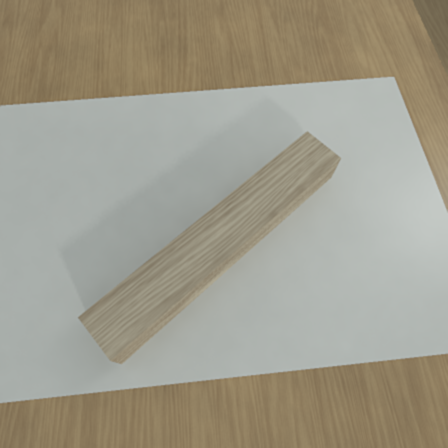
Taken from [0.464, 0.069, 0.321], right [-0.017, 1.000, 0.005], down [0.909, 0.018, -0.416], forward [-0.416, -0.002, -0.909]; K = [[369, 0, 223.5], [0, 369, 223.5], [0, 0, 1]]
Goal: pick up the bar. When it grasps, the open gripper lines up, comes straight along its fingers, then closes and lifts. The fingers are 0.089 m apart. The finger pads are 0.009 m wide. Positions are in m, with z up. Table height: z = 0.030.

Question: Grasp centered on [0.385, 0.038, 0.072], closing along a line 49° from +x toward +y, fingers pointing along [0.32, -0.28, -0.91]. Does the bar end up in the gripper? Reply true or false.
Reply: false
